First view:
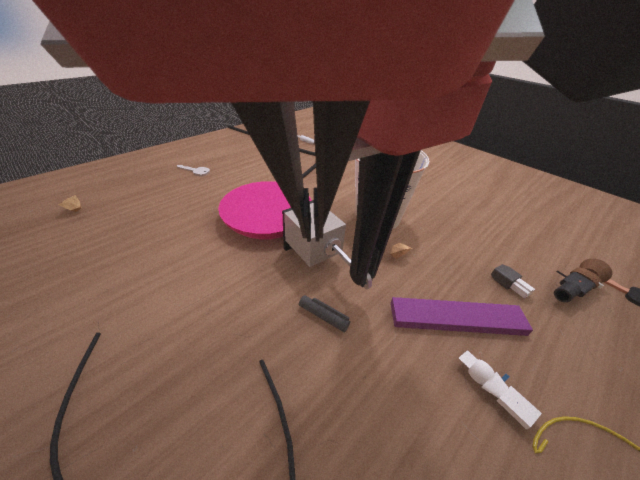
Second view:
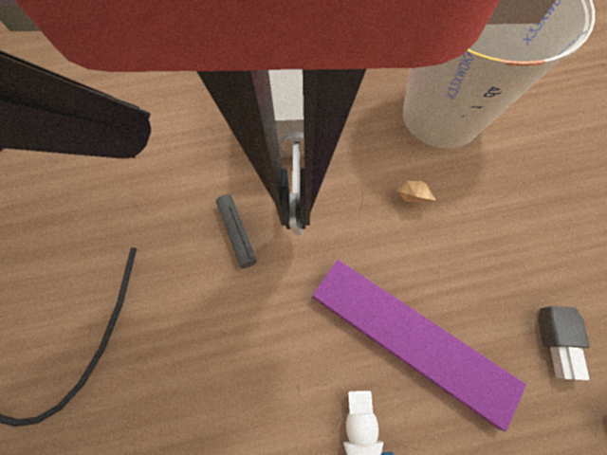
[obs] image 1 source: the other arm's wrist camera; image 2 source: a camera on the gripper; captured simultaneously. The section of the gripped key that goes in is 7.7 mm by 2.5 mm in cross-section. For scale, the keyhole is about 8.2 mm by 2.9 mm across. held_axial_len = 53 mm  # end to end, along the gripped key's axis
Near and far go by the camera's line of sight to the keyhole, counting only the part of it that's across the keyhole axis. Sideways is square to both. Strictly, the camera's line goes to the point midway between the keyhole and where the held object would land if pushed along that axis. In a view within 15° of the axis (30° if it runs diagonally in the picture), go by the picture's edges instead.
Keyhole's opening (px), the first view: (333, 247)
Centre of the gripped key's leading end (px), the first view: (333, 246)
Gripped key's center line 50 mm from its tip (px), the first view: (368, 282)
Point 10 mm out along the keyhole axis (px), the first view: (340, 253)
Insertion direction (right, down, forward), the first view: [-0.58, -0.55, 0.60]
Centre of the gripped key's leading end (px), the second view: (296, 144)
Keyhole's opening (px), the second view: (297, 145)
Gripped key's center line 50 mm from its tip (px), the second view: (296, 227)
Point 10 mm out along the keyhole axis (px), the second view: (297, 160)
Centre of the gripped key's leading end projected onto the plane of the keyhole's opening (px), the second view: (296, 144)
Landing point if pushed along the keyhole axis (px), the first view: (333, 246)

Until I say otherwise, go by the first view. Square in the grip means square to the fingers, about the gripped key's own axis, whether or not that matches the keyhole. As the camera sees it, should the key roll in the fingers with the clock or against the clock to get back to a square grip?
with the clock

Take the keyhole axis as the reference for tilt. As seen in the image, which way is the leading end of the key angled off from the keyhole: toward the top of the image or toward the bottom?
top

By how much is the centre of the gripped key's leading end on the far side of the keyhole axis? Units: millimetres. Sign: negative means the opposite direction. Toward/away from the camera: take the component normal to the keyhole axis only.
-1.6

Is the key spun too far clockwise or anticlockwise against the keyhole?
anticlockwise

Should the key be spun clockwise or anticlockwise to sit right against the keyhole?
clockwise
